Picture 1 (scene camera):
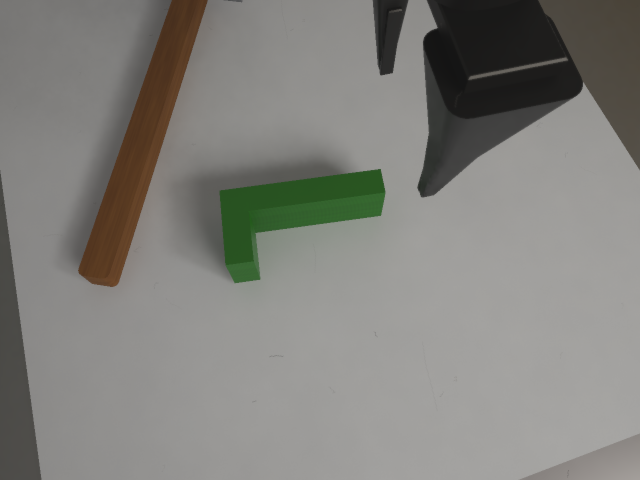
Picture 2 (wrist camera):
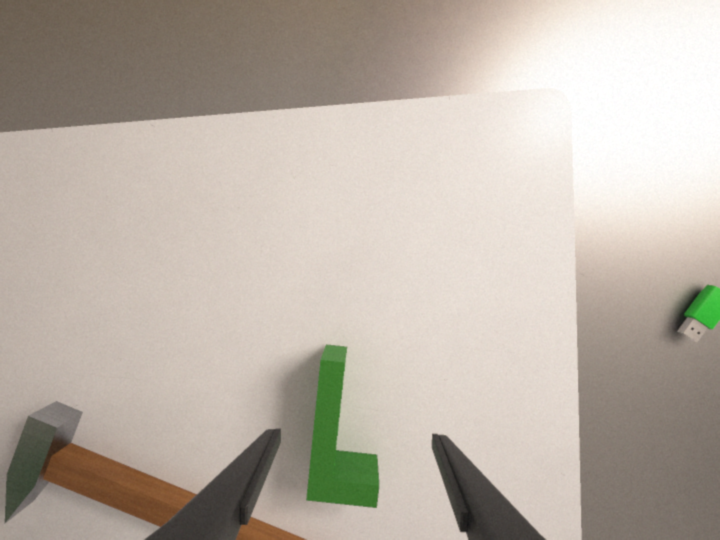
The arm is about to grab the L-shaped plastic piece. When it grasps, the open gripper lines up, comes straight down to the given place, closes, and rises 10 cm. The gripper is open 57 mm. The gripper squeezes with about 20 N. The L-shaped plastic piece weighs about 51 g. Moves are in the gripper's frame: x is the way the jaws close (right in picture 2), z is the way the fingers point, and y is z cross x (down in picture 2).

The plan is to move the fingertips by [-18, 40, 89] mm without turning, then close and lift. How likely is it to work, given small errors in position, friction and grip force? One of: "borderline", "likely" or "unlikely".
likely
